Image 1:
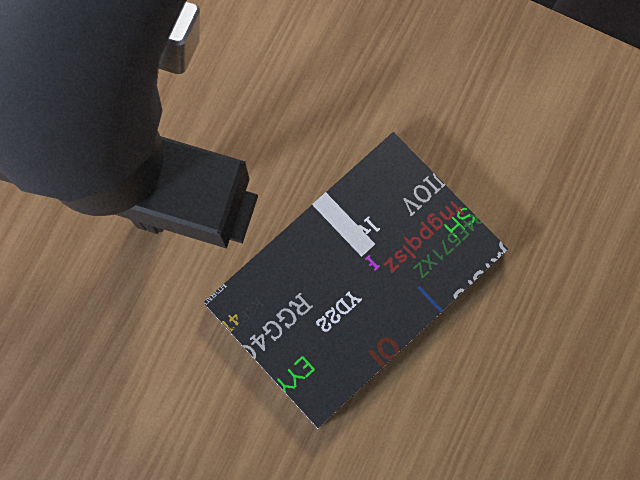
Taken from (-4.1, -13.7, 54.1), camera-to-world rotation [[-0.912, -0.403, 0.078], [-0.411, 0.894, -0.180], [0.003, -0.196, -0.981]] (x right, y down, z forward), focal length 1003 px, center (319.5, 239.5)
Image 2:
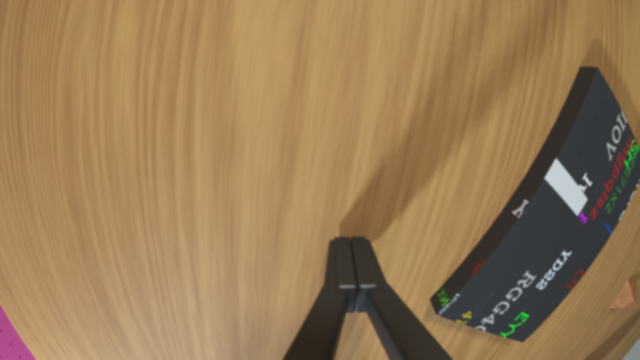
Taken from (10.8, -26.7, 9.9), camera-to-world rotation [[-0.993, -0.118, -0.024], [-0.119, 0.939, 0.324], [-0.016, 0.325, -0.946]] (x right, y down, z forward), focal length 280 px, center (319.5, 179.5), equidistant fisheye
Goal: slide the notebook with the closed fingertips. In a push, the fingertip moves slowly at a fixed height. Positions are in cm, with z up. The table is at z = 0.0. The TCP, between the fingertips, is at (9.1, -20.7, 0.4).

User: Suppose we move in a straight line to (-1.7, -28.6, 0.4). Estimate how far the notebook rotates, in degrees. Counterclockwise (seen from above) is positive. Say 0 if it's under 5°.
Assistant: -14

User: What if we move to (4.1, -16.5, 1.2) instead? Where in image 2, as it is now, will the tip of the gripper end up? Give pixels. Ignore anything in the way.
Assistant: (431, 331)

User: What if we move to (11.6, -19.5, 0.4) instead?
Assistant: (286, 265)

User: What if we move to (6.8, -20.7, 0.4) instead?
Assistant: (401, 253)

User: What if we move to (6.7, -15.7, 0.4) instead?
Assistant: (377, 331)

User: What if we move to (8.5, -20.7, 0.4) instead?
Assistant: (362, 250)
